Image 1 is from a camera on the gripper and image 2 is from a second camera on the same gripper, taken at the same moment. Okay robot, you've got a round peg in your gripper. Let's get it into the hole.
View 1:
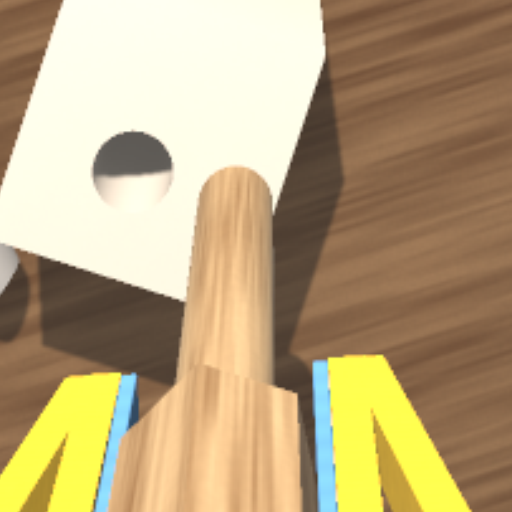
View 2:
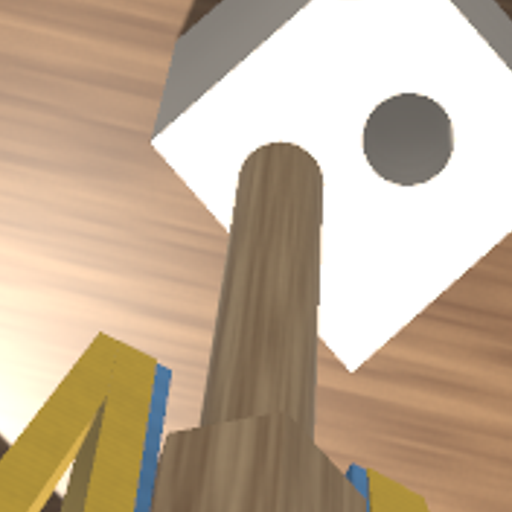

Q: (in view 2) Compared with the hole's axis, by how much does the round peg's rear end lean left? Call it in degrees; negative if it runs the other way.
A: 2
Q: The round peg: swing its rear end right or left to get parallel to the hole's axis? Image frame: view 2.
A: right
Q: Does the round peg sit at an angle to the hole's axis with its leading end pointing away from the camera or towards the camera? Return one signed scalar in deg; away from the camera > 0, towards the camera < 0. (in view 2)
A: -2
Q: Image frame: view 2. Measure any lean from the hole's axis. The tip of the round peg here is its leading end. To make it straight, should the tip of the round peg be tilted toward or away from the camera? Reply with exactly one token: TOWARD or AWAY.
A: AWAY
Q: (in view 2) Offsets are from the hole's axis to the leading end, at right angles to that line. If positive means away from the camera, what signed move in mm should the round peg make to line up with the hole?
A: +4.5 mm
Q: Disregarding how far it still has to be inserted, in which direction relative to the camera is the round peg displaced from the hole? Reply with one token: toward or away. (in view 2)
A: toward
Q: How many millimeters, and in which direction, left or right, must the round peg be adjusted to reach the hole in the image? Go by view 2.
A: 14.6 mm, right
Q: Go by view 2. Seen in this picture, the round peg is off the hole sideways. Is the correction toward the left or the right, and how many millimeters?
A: Toward the right, 14.6 mm
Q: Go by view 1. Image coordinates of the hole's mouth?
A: (132, 171)
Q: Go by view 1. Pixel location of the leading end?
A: (235, 204)
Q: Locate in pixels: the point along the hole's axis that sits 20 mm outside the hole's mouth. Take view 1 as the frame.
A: (107, 275)
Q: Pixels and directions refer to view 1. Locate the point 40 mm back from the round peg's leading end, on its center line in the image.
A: (218, 490)
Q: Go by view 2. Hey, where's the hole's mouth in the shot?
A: (408, 139)
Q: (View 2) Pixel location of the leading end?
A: (280, 183)
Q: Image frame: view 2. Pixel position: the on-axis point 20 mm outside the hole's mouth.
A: (426, 249)
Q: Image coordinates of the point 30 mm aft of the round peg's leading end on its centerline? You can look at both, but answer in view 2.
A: (257, 426)
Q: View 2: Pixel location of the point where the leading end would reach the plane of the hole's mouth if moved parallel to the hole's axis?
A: (283, 110)
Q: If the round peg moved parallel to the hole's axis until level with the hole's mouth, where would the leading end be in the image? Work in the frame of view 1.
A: (239, 137)
